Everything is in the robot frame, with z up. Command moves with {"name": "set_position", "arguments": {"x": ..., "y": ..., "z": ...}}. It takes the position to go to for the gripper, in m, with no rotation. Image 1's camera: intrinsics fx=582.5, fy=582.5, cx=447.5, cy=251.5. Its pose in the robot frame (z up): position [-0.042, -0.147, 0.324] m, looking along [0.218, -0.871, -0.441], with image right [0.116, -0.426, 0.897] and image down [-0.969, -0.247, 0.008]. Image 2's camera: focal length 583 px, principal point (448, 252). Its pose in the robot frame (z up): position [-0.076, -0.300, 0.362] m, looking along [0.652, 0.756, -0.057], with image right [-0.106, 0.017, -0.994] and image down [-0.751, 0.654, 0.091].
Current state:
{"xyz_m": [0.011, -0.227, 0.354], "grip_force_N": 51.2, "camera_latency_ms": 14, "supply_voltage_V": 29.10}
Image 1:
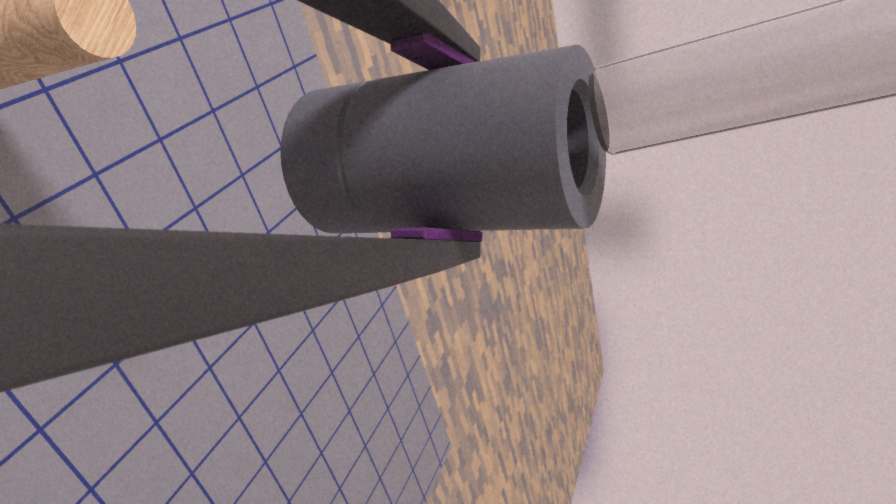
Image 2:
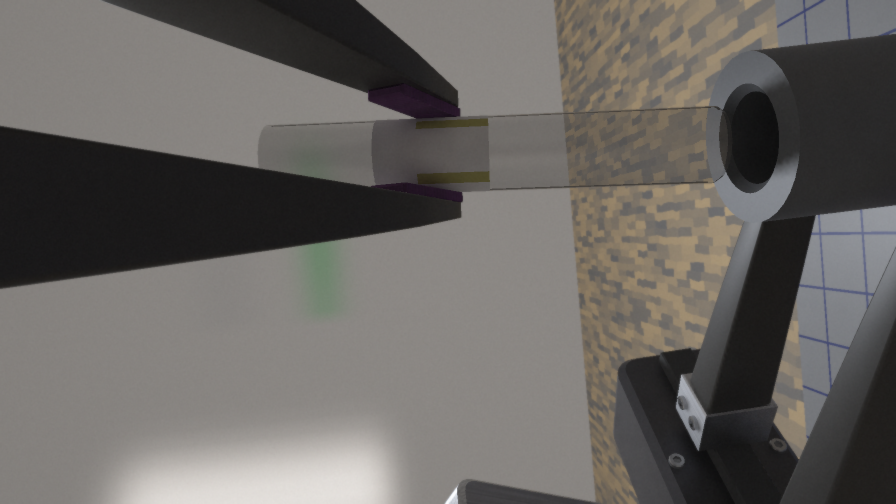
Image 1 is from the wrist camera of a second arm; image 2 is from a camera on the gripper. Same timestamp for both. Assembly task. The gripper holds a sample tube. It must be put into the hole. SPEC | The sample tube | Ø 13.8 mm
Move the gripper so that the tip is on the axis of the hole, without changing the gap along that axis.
{"name": "set_position", "arguments": {"x": 0.008, "y": -0.230, "z": 0.354}}
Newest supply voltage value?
29.10 V
